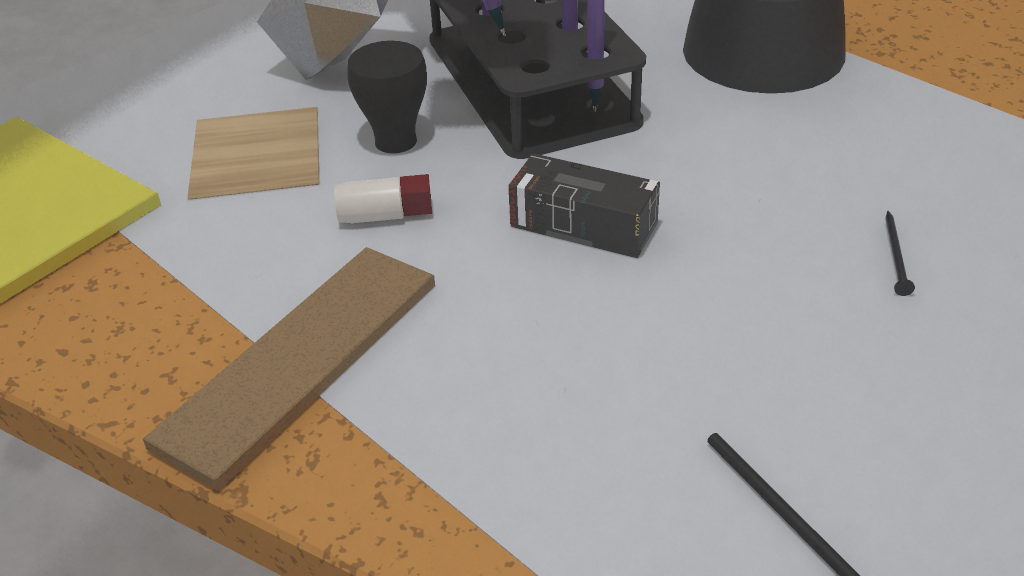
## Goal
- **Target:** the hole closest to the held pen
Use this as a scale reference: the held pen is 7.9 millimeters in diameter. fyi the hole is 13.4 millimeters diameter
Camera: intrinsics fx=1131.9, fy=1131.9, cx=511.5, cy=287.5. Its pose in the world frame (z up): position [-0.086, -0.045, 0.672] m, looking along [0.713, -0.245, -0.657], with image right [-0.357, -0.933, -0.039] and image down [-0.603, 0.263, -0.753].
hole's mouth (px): x=511, y=35
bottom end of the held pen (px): x=504, y=35
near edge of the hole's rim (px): x=511, y=42
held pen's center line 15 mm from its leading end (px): x=494, y=7
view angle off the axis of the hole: 62 degrees
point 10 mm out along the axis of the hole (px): x=510, y=17
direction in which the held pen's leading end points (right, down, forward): [0.34, 0.81, 0.48]
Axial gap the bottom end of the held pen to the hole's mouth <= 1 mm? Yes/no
yes
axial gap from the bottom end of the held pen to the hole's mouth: 0 mm
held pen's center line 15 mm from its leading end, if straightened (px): x=503, y=7
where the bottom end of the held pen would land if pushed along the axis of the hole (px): x=504, y=36
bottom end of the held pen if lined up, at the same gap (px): x=511, y=35
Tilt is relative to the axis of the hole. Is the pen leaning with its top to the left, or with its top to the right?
Top to the left
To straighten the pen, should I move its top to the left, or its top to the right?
Top to the right
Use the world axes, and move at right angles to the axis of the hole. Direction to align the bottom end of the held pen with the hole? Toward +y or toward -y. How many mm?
-y, 3 mm
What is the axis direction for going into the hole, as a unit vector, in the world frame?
[0.00, 0.00, -1.00]
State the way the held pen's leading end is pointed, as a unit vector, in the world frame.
[-0.27, -0.22, -0.94]
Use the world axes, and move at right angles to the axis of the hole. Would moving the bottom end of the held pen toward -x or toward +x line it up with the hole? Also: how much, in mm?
-x, 1 mm
